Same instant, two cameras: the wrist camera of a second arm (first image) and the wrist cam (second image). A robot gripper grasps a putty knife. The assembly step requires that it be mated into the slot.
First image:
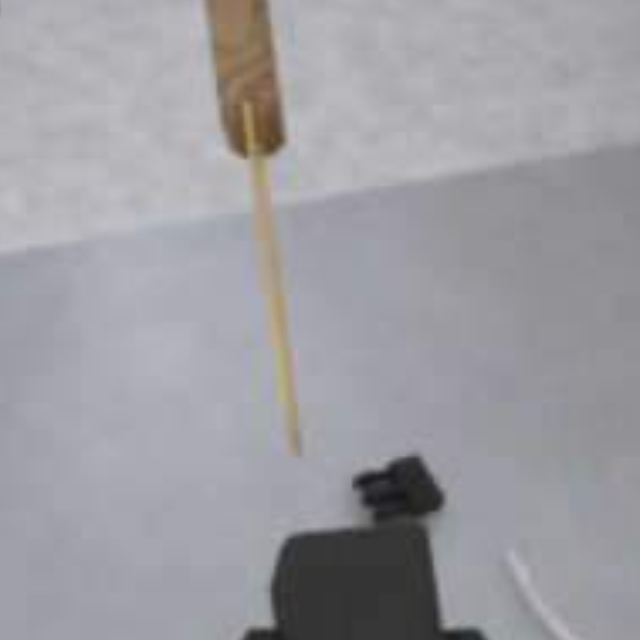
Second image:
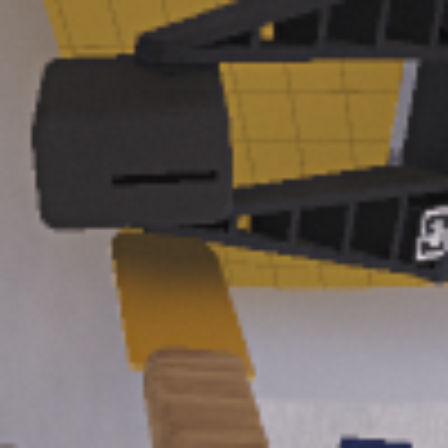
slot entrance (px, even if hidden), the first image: (336, 548)
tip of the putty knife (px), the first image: (295, 449)
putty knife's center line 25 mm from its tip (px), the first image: (278, 321)
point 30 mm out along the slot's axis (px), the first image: (316, 396)
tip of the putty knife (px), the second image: (160, 235)
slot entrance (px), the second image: (164, 178)
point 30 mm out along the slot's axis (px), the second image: (167, 229)
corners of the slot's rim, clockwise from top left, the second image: (112, 176), (216, 171), (216, 180), (112, 185)
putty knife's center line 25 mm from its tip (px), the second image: (171, 285)
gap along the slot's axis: 20.5 mm
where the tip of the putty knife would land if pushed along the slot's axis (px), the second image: (158, 200)
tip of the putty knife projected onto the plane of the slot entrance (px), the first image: (309, 552)

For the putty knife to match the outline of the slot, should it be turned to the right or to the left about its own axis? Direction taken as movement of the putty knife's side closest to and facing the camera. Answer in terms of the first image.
right

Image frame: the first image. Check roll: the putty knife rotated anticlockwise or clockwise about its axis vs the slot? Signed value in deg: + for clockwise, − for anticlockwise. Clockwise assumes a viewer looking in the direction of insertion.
12

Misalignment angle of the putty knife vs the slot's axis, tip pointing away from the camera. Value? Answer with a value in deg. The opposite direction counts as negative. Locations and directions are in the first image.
4

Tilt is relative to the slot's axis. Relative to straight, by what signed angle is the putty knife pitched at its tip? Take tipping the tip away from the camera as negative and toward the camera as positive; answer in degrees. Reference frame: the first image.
-4°
